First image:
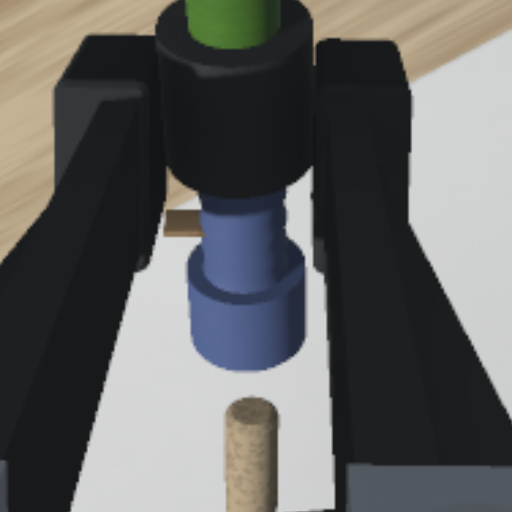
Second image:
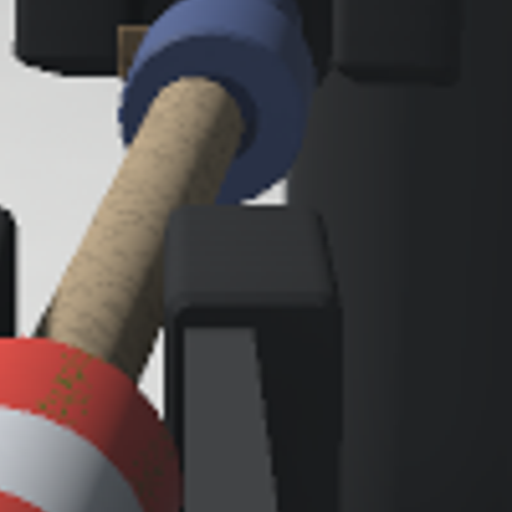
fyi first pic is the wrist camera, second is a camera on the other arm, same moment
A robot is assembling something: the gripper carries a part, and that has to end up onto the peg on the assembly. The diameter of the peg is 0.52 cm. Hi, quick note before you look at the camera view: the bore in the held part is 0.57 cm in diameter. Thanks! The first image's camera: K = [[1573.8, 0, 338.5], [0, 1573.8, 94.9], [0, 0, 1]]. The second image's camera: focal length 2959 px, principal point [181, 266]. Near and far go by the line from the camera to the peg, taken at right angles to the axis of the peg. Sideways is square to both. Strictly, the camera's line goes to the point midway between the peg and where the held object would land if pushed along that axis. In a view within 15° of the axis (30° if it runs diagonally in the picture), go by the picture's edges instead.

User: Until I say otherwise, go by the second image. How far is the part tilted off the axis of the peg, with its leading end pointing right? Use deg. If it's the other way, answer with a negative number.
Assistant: +2

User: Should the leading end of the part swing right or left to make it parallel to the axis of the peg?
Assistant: left

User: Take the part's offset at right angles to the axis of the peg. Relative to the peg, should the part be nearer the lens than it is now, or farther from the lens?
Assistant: Nearer

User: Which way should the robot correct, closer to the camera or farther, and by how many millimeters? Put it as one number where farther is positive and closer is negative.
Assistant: -2.4 mm

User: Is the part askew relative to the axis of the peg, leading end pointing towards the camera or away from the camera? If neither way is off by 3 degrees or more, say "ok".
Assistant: ok
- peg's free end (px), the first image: [251, 411]
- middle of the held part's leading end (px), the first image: [249, 333]
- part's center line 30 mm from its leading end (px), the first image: [236, 71]
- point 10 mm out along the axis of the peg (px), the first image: [252, 334]
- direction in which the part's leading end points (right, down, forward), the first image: [0.00, 0.83, 0.56]
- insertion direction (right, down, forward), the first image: [-0.03, 0.83, 0.56]
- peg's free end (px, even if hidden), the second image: [197, 119]
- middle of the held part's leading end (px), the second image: [211, 120]
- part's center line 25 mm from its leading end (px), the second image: [247, 7]
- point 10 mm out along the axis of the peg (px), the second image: [221, 69]
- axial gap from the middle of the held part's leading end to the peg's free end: 7.8 mm
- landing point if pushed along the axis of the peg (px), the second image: [192, 162]
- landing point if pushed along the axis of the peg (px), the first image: [249, 392]
